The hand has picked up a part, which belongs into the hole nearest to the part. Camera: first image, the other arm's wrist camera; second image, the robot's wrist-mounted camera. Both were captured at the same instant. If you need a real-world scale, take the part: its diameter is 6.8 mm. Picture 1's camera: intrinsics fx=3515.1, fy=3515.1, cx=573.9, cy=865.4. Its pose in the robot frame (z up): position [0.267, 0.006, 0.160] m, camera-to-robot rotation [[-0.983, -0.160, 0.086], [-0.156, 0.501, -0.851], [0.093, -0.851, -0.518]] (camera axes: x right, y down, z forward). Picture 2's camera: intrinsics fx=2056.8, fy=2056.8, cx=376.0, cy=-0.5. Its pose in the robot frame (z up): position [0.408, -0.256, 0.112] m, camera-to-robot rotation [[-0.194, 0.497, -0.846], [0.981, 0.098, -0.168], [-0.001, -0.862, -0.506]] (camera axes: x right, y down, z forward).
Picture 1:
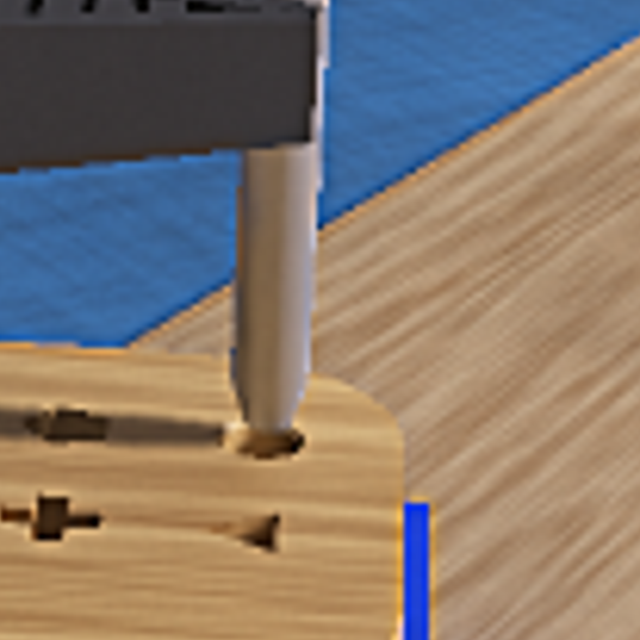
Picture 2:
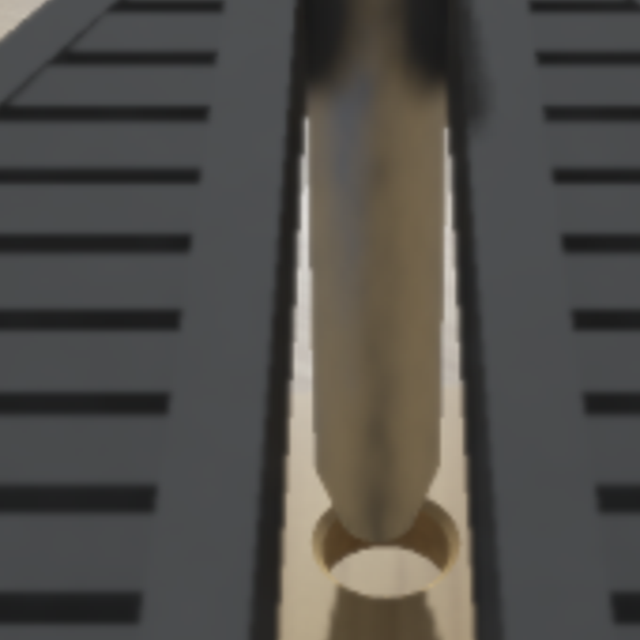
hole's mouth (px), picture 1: [259, 438]
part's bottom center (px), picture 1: [267, 421]
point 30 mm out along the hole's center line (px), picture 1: [276, 110]
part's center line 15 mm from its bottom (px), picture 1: [274, 261]
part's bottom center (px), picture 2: [377, 513]
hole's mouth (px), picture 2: [385, 541]
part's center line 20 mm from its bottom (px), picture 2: [376, 220]
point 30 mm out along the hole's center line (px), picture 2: [386, 80]
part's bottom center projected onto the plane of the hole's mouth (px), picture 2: [377, 532]
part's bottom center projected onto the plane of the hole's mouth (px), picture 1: [266, 437]
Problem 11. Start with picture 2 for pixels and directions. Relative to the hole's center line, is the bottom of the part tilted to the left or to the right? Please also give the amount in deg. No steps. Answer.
0°
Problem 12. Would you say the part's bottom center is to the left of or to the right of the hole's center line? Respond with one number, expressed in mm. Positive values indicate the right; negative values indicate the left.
-0.5
